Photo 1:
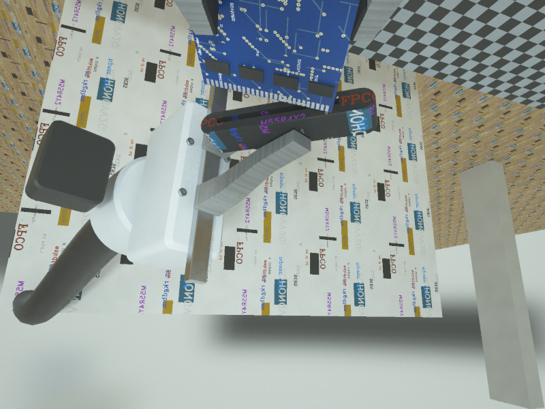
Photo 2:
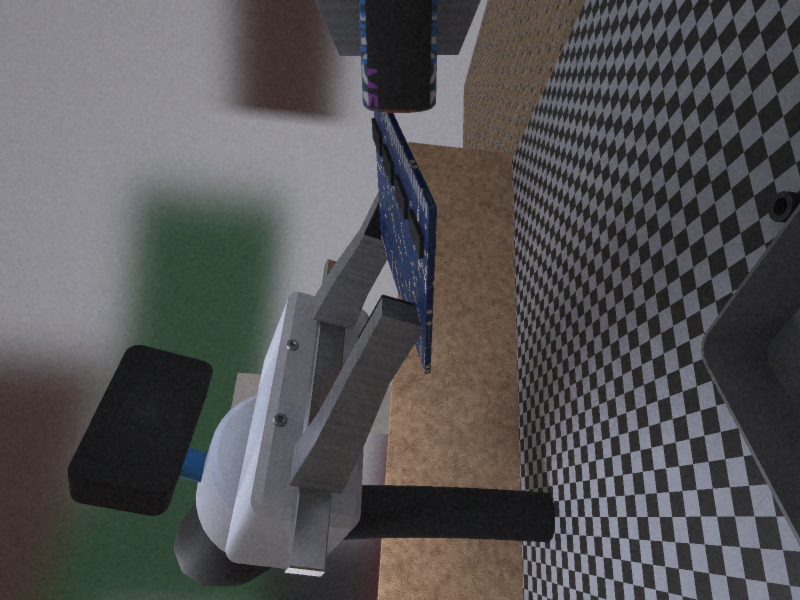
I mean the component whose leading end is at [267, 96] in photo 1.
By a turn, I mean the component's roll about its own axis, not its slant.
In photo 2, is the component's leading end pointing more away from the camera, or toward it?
toward

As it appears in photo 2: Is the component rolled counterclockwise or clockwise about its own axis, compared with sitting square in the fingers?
counterclockwise

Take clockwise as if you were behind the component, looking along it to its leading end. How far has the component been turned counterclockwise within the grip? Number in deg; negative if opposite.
-13

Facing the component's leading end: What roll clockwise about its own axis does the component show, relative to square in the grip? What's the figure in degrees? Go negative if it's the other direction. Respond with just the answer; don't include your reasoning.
-13

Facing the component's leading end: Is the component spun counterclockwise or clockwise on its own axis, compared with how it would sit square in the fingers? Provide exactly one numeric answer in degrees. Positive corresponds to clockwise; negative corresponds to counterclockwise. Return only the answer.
-13
